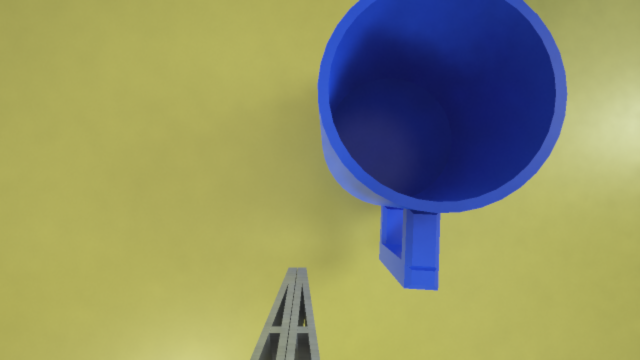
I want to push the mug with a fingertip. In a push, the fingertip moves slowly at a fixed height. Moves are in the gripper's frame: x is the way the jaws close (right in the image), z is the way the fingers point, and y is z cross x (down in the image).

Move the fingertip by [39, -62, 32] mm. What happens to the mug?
It slides, and turns clockwise by about 35° (seen from above).

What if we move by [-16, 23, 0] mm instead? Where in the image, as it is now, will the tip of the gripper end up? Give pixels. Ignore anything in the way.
[258, 332]

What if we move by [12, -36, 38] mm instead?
[332, 146]

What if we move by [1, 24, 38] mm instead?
[310, 267]

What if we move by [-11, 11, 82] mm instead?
[291, 200]

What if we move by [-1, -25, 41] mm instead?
[300, 169]

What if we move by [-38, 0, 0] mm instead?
[186, 284]

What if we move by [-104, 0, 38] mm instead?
[76, 226]

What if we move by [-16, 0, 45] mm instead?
[272, 216]
